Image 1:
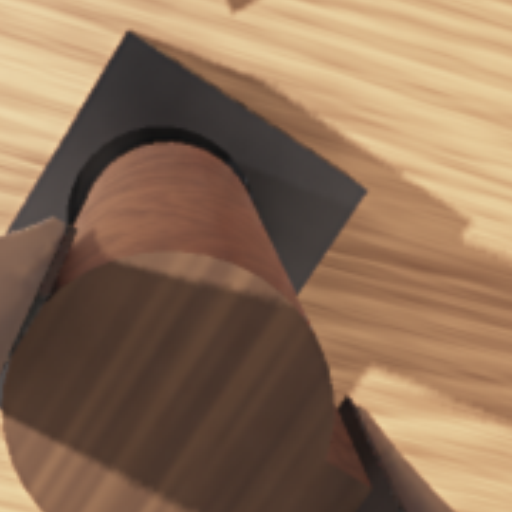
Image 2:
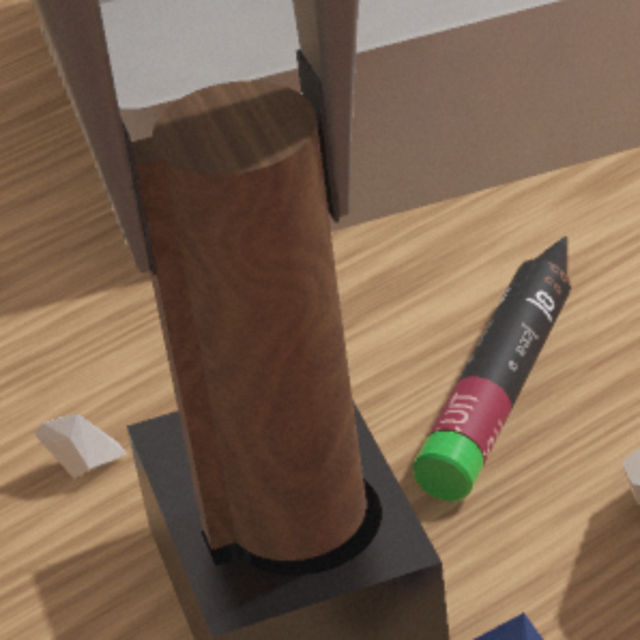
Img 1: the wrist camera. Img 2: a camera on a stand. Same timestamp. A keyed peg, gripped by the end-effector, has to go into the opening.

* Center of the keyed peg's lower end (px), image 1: (169, 230)
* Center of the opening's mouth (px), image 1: (161, 222)
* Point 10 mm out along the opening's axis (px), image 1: (161, 231)
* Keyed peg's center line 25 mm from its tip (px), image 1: (169, 254)
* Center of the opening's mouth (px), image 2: (304, 518)
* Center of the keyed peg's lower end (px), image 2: (295, 509)
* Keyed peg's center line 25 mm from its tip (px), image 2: (283, 433)
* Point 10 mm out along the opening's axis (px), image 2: (299, 488)
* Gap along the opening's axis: 4 mm
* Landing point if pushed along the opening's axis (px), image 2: (297, 520)
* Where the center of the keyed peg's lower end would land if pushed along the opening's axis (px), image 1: (169, 227)
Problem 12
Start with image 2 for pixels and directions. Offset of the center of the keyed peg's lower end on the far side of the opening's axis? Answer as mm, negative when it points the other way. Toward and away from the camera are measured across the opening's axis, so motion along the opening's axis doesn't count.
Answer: 0
